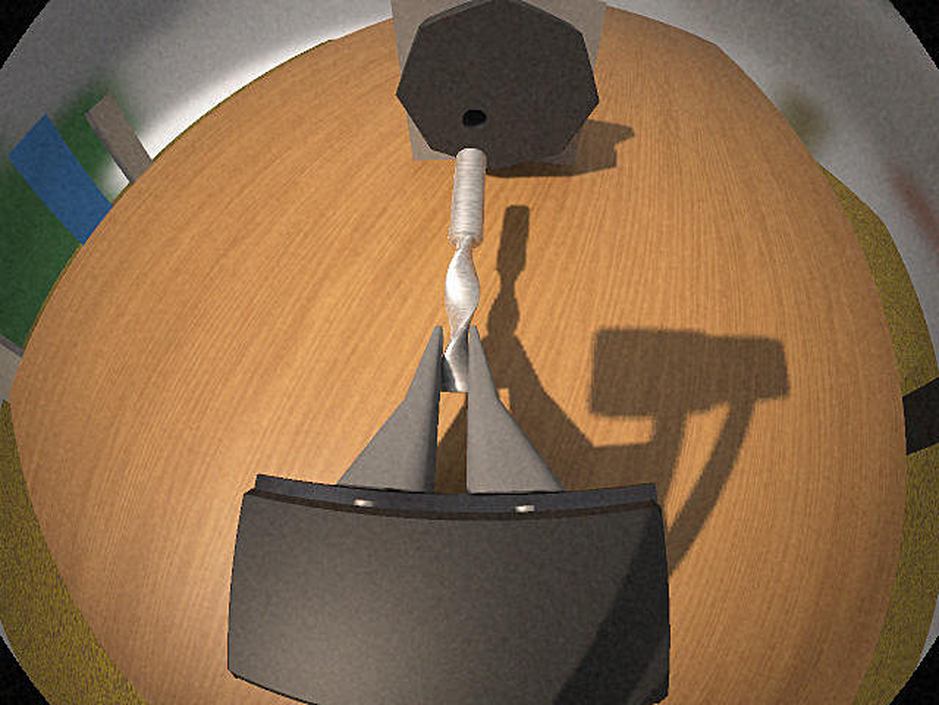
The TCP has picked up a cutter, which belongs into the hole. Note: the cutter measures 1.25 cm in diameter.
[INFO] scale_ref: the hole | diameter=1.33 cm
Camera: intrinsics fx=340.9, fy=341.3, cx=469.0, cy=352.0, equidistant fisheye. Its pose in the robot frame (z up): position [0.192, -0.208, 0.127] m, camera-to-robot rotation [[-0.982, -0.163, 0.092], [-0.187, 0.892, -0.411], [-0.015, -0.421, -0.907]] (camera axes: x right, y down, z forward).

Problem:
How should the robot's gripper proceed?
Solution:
Swing the cutter's rear end 14° to the near side, pivoting on its leading end. Shift the cutter 0.7 mm right and 4.1 mm to the far side. Then guide it straight in.
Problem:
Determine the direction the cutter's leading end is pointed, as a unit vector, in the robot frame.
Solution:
[0.13, -0.96, 0.24]
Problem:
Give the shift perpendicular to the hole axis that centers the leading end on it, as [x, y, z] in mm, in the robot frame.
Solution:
[-0.5, -0.1, -4.1]
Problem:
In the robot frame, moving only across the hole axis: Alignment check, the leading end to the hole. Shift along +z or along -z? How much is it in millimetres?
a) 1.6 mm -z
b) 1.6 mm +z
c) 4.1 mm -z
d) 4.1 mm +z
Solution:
c
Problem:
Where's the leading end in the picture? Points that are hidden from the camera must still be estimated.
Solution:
(471, 156)
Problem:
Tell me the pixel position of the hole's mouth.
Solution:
(474, 119)
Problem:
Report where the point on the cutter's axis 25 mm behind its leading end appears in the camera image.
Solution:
(468, 202)
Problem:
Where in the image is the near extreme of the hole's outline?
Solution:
(475, 109)
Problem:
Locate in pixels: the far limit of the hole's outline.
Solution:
(474, 130)
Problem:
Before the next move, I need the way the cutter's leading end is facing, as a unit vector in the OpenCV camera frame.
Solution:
[0.05, -0.98, 0.19]
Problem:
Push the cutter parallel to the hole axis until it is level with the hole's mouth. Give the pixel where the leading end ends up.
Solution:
(473, 113)
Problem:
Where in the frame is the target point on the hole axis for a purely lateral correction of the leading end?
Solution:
(472, 164)
